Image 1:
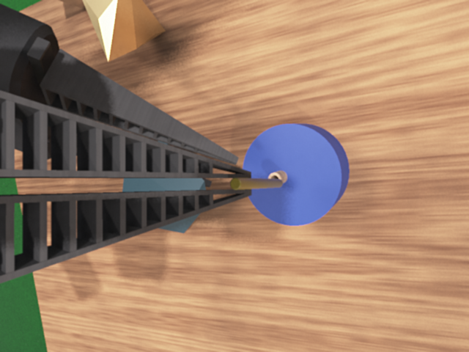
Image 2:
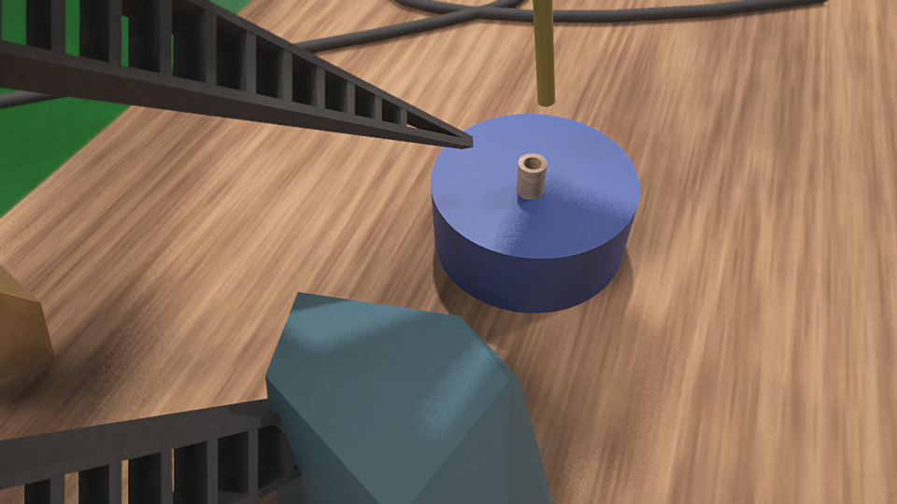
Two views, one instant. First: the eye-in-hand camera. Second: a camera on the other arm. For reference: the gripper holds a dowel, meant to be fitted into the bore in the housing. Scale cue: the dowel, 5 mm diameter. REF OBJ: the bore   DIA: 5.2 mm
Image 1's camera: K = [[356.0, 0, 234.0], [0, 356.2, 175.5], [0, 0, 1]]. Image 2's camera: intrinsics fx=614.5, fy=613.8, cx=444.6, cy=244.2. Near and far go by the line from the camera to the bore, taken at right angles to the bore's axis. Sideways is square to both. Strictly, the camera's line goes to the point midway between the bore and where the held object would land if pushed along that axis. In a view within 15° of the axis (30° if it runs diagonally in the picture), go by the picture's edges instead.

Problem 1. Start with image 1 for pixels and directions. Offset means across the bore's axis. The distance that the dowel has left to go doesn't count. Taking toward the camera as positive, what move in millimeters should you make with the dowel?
-7.8 mm

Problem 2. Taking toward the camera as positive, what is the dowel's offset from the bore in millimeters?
7.8 mm

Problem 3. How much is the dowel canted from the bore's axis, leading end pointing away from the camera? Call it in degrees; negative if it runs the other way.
6

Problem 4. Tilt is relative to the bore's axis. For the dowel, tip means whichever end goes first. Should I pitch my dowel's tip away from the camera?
No.

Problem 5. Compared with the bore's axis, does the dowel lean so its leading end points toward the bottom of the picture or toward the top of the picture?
down

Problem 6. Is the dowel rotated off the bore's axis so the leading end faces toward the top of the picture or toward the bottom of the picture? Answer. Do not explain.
down

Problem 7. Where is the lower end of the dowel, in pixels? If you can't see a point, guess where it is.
(278, 183)

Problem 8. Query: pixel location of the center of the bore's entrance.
(274, 179)

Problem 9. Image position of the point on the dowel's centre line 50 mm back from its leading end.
(244, 183)

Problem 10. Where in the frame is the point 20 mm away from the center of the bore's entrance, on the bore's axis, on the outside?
(262, 184)

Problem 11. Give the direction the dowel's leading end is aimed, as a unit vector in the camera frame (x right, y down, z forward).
[0.41, 0.02, 0.91]

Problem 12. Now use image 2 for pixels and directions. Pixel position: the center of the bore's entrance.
(532, 162)

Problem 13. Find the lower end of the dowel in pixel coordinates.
(546, 103)

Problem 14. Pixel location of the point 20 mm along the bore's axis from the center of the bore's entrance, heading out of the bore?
(538, 107)

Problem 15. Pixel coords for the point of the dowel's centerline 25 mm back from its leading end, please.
(543, 17)

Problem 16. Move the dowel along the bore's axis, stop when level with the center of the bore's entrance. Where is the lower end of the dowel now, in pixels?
(541, 145)

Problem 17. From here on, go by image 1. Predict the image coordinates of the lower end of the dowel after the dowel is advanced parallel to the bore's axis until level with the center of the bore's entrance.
(287, 179)

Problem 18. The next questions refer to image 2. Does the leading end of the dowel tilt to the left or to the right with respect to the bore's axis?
right
